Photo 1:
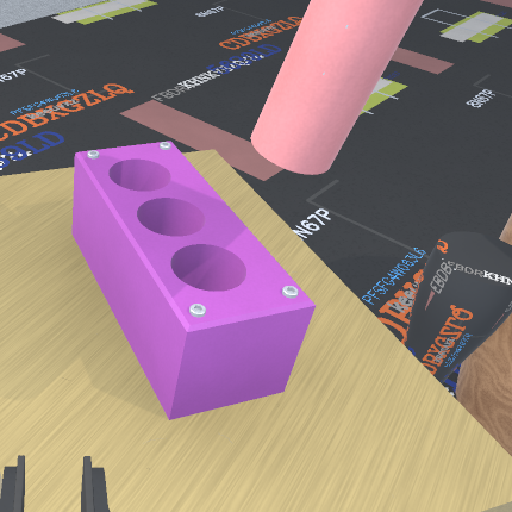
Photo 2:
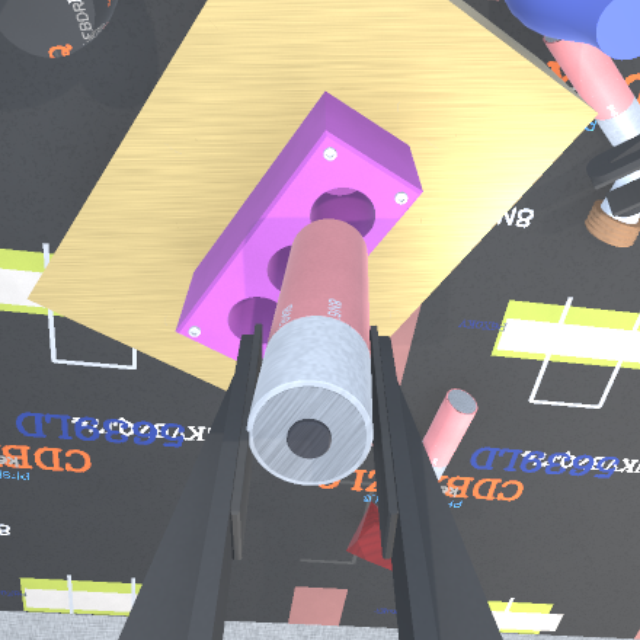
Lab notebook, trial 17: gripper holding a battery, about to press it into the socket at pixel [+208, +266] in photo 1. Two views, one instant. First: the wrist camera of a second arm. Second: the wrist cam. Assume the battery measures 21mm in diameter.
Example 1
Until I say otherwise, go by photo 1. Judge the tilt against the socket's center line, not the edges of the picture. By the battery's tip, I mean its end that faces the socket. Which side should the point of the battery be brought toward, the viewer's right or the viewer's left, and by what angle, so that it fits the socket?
The viewer's right, 10°

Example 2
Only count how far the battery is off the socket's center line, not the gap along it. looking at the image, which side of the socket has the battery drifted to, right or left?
right

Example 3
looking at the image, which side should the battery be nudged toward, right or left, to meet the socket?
left

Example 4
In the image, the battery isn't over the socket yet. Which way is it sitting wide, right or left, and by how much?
Right, 14 mm
